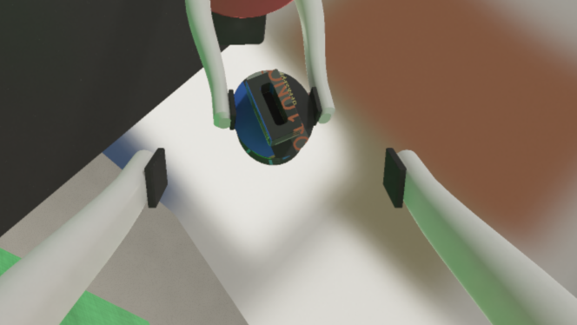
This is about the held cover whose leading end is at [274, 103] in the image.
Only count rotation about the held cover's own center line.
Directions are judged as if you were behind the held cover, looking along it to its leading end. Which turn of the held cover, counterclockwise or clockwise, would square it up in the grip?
Counterclockwise
